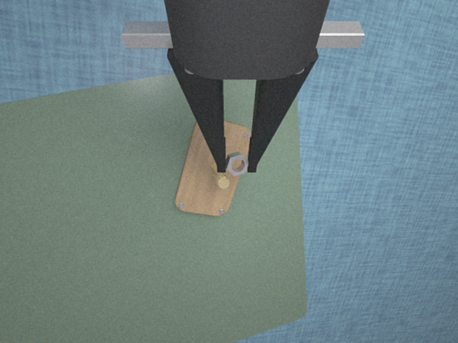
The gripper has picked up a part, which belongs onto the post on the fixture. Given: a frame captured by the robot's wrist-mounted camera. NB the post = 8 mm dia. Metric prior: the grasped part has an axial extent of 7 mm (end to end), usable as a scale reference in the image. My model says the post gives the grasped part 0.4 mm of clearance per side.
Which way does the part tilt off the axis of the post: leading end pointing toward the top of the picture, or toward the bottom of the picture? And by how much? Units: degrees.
0 degrees
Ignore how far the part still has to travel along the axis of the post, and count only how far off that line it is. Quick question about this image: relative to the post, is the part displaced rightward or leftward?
It's displaced rightward.
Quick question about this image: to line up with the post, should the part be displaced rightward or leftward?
It should be displaced leftward.
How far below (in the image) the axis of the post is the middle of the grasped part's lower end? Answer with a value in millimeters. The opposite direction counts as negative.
-15.2
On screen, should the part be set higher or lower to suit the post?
lower
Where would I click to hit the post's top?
(224, 183)
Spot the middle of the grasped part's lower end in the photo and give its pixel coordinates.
(234, 161)
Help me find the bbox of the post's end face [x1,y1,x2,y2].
[218, 178, 229, 188]
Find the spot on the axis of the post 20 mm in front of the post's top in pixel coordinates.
(231, 197)
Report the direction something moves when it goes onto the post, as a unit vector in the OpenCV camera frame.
[-0.25, -0.37, 0.90]
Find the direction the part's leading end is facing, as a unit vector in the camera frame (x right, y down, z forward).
[-0.26, -0.36, 0.90]
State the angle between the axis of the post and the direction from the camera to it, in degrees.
28 degrees
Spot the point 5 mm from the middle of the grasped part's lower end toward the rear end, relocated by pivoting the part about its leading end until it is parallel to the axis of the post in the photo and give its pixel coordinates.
(237, 164)
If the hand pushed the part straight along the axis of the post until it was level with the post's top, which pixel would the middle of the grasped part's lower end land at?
(234, 161)
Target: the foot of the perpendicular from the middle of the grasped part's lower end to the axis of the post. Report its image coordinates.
(224, 184)
